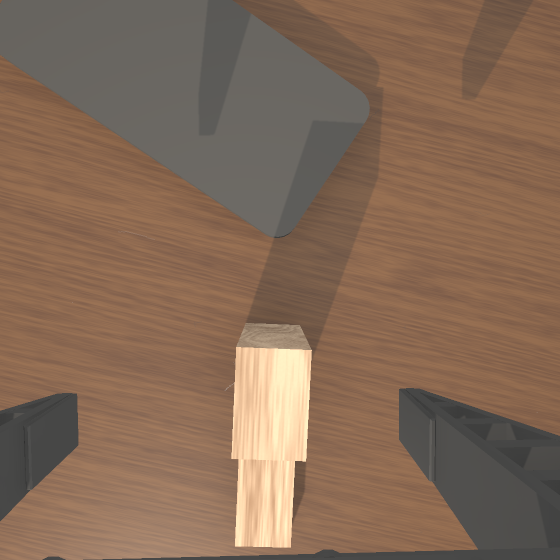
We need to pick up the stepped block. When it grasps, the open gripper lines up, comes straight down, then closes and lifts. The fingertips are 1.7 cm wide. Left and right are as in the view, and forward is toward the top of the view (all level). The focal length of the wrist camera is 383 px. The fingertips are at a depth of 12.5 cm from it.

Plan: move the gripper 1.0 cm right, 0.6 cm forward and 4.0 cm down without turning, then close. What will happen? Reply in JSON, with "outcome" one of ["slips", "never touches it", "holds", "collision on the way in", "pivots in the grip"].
{"outcome": "holds"}
